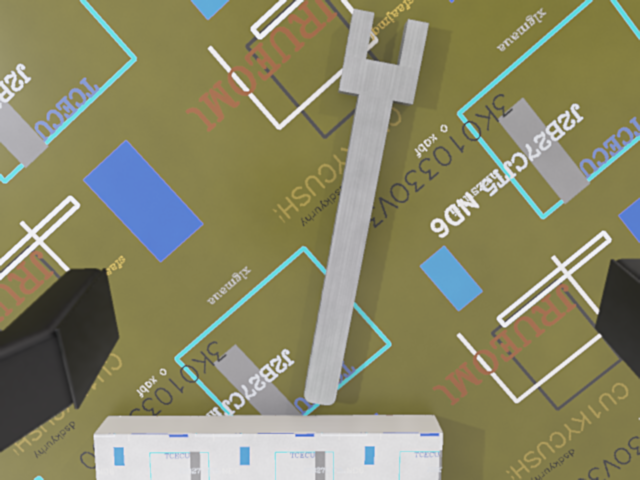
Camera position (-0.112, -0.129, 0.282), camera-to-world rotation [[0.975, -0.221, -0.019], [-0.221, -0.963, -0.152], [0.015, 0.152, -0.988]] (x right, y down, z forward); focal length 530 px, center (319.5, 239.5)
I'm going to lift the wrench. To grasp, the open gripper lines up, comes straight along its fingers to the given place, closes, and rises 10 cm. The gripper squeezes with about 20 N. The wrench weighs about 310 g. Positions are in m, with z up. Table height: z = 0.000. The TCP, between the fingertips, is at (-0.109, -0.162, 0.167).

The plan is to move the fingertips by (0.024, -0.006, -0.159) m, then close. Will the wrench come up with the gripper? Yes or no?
Yes

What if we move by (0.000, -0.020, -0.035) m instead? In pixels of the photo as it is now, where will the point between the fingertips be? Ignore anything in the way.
(363, 332)

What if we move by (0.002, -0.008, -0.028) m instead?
(362, 297)

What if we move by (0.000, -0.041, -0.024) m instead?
(382, 415)

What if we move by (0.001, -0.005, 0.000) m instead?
(366, 319)

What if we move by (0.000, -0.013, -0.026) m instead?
(360, 318)

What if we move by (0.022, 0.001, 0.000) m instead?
(455, 274)

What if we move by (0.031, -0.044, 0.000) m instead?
(526, 446)
